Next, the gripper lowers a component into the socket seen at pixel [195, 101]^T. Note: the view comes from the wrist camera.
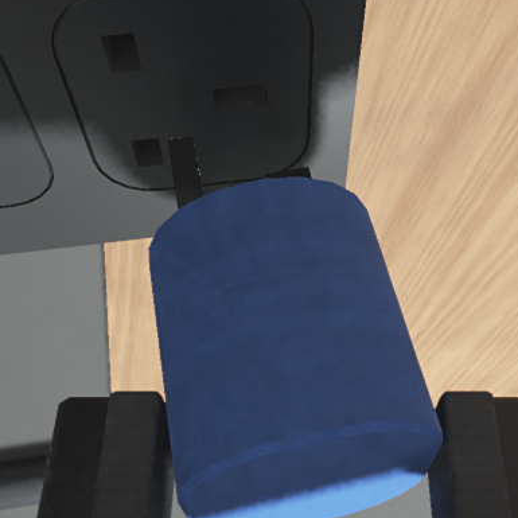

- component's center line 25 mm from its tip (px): (271, 302)
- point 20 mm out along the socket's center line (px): (204, 199)
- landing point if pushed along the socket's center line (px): (241, 158)
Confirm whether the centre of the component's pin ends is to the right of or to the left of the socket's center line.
right
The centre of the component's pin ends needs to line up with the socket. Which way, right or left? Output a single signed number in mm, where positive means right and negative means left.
-7
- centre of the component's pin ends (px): (244, 182)
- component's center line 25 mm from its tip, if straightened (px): (261, 305)
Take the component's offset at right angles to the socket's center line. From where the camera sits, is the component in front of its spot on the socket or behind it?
behind
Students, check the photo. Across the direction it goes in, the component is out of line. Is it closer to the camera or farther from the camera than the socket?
Farther
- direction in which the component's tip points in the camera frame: [-0.21, -0.83, 0.52]
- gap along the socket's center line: 6 mm
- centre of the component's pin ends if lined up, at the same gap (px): (197, 127)
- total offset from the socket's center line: 16 mm
